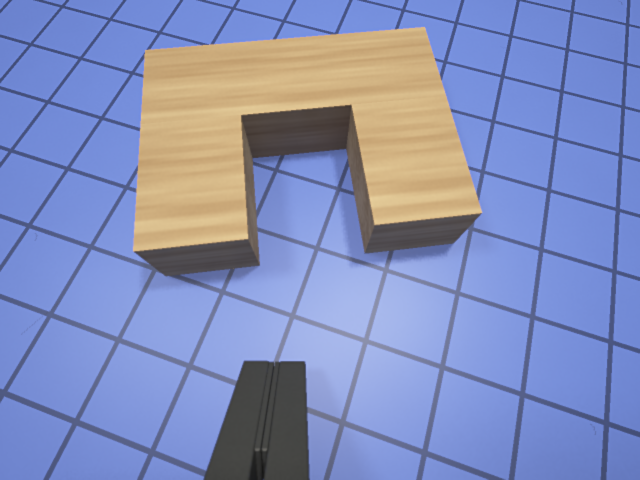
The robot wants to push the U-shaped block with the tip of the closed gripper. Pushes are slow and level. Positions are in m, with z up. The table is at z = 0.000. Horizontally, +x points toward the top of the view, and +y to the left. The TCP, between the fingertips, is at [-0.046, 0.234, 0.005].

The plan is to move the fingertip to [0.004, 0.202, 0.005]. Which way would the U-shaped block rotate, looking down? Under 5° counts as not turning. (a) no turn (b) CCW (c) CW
b
